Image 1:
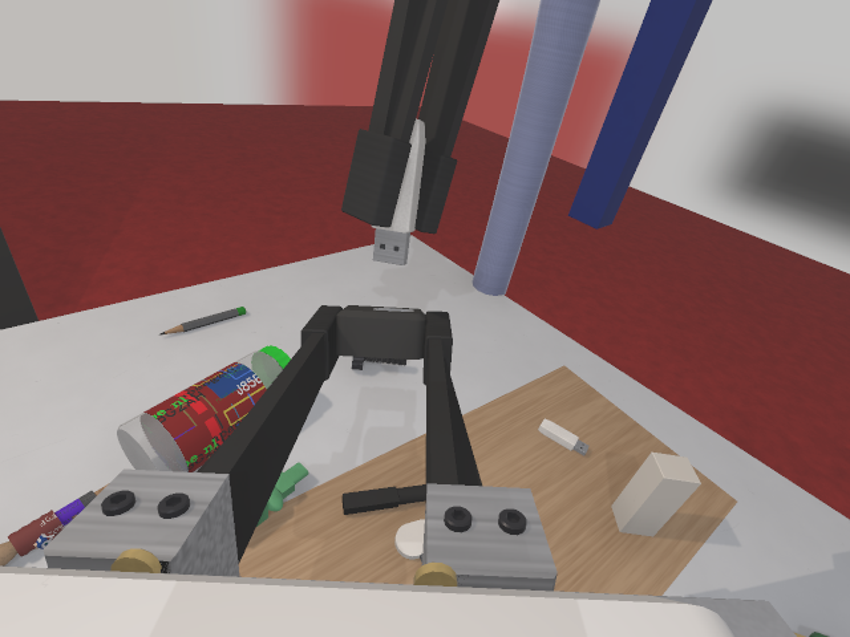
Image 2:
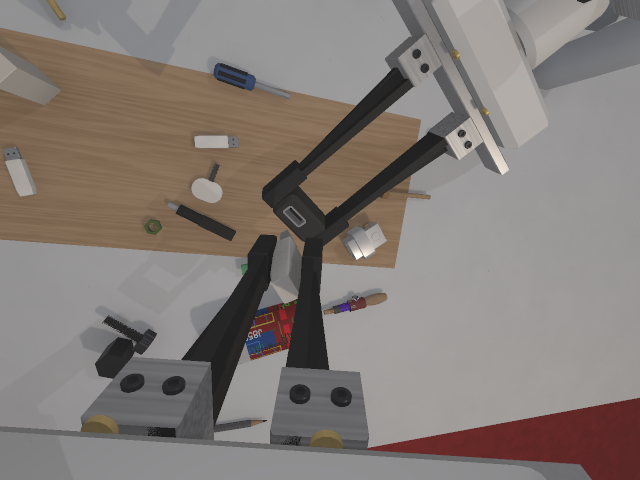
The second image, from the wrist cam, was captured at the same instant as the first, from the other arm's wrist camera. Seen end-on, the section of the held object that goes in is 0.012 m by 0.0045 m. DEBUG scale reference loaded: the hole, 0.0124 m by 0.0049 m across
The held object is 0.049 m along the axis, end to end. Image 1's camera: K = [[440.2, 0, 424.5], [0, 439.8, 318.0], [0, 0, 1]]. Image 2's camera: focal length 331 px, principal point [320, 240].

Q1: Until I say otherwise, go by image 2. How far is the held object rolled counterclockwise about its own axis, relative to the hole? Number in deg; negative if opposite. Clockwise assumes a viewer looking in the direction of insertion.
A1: -14
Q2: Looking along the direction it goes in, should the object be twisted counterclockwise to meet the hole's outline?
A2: Yes.
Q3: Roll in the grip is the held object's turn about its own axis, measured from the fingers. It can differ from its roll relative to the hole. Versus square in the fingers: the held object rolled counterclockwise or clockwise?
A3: counterclockwise
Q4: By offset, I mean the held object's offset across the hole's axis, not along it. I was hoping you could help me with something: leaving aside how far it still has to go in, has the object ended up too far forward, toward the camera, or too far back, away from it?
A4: back
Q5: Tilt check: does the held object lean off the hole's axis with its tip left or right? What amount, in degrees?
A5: 3° left
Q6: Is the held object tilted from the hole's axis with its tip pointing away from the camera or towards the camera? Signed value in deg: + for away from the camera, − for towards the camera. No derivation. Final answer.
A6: 9
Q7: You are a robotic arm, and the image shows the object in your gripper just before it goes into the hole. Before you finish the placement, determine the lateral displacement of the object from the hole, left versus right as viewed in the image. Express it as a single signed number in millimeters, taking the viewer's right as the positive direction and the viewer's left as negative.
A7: -1 mm
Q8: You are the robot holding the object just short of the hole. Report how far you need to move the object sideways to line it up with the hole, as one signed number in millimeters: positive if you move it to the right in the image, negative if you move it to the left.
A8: +1 mm
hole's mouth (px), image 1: [393, 309]
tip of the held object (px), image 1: [389, 262]
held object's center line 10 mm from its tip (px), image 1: [392, 235]
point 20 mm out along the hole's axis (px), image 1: [396, 254]
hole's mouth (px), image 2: [294, 216]
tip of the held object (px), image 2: [289, 239]
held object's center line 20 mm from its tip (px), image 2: [288, 257]
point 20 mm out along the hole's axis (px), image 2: [291, 235]
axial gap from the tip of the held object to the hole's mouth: 17 mm
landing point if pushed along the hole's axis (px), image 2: [291, 223]
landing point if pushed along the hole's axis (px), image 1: [388, 307]
